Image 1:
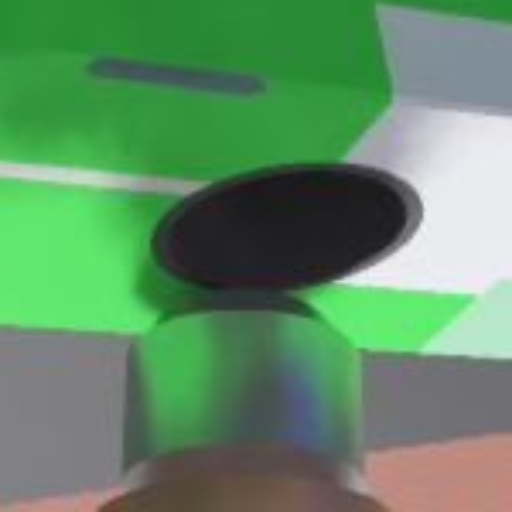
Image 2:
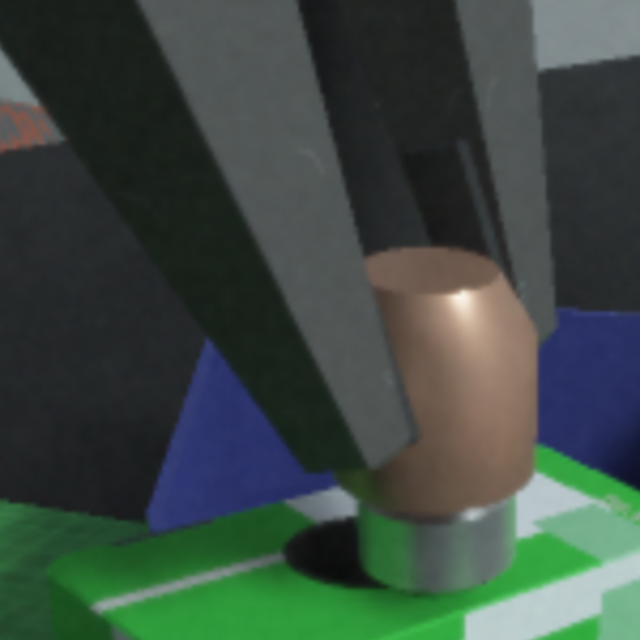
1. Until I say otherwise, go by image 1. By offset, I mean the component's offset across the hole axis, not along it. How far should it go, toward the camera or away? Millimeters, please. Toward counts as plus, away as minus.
+10.6 mm
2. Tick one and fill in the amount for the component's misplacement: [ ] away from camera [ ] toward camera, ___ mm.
Away from camera, 10.6 mm
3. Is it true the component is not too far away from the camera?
No
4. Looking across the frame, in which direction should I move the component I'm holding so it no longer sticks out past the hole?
To the right.
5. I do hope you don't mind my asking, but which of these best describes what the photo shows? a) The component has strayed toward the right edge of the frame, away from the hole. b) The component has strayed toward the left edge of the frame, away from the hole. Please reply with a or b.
b
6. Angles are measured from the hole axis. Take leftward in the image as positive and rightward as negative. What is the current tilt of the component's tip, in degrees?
-7°
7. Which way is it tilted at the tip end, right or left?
right
